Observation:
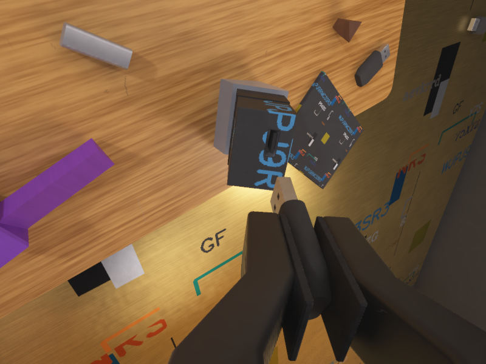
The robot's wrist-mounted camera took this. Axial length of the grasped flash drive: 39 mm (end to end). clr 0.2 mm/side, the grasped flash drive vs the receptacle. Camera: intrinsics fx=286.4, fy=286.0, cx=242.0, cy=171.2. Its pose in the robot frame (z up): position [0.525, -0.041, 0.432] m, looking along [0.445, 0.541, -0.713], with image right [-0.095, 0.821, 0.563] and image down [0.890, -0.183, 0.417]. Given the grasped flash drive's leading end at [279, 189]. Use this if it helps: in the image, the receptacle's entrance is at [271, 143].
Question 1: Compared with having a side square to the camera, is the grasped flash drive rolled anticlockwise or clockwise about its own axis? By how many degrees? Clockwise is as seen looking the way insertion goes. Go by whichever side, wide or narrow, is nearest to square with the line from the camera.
23° clockwise
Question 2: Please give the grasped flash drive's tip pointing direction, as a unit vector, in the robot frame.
[-0.27, 0.43, -0.86]
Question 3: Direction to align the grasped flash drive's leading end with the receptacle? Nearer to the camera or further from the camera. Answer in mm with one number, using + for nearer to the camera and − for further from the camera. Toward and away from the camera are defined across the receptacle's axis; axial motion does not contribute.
3.1
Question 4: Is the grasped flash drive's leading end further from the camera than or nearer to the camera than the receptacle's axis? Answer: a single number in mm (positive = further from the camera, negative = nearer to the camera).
3.1
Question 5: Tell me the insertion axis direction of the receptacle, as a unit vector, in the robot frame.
[0.03, 0.56, -0.83]
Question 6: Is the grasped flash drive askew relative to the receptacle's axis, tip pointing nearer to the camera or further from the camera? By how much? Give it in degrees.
19° nearer
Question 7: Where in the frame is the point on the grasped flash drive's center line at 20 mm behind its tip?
[294, 240]
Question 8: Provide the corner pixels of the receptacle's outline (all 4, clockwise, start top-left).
[268, 129], [279, 131], [274, 157], [263, 155]
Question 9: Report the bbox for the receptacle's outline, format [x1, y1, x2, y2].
[263, 129, 279, 157]
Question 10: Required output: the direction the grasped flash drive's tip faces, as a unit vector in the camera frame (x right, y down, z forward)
[-0.11, -0.68, 0.73]
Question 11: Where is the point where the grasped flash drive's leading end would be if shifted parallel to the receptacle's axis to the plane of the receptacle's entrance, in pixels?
[269, 151]
